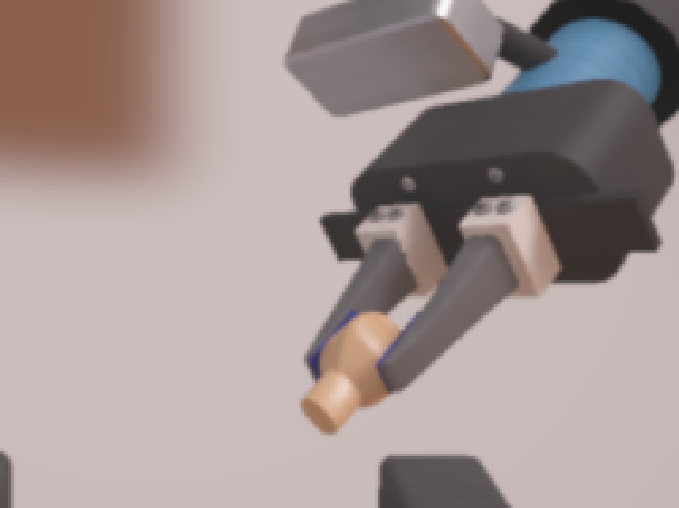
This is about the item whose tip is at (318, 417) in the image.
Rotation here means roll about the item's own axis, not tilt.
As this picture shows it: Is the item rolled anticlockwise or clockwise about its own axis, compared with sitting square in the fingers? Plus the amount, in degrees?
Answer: Anticlockwise, 30°
